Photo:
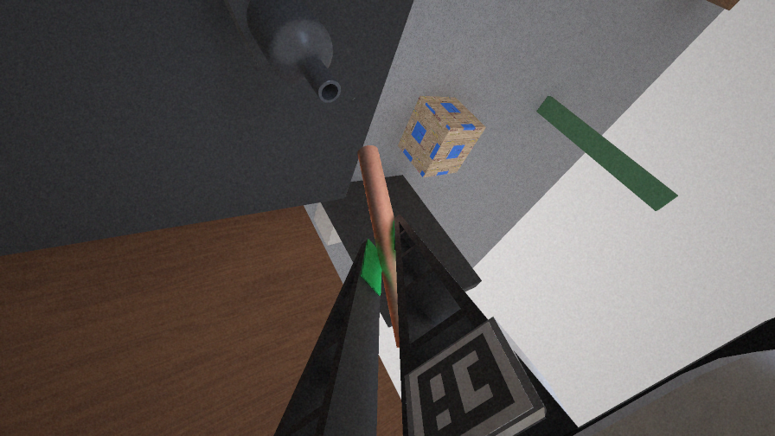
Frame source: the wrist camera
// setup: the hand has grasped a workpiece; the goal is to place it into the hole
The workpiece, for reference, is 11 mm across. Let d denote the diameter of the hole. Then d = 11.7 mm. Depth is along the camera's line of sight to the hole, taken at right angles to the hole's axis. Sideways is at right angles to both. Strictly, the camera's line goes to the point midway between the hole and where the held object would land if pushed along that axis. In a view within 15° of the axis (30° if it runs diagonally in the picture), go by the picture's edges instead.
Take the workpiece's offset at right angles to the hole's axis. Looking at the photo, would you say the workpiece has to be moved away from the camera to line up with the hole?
Yes

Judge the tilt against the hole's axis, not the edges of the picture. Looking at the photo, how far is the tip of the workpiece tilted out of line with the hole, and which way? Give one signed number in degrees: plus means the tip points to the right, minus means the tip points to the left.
19°

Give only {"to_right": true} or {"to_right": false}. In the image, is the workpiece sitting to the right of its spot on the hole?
{"to_right": false}

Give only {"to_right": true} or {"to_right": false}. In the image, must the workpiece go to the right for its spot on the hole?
{"to_right": true}
